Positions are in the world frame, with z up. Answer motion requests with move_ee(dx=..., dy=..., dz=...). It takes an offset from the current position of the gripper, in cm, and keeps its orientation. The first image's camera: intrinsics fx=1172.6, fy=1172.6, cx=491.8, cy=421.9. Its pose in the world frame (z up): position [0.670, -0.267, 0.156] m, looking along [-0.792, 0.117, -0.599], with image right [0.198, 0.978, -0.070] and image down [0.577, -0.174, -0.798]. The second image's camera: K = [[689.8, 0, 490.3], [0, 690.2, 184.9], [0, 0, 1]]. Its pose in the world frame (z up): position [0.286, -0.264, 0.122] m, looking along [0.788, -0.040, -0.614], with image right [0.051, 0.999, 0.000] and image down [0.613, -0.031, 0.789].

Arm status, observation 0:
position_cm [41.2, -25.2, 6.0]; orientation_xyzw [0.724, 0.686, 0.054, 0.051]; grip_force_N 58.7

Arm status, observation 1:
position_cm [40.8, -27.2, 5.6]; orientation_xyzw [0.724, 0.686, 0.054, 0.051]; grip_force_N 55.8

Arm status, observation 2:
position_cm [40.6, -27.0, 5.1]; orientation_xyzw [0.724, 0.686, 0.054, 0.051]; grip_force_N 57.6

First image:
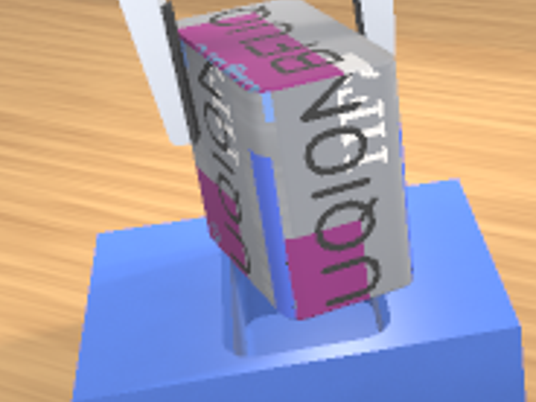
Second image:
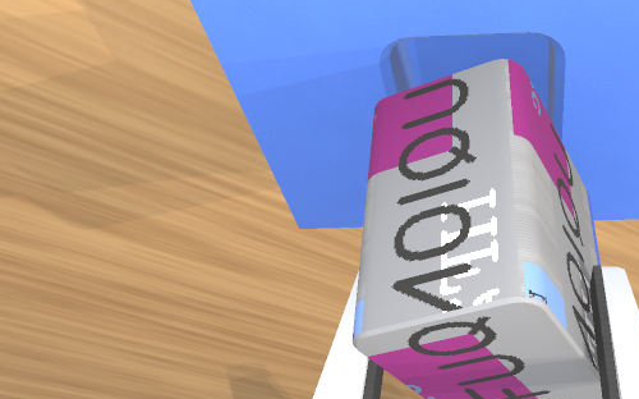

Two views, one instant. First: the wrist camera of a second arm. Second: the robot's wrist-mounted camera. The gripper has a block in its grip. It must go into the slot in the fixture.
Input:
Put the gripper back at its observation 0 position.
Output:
move_ee(dx=0.6, dy=1.8, dz=0.9)
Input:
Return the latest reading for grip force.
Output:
57.6 N
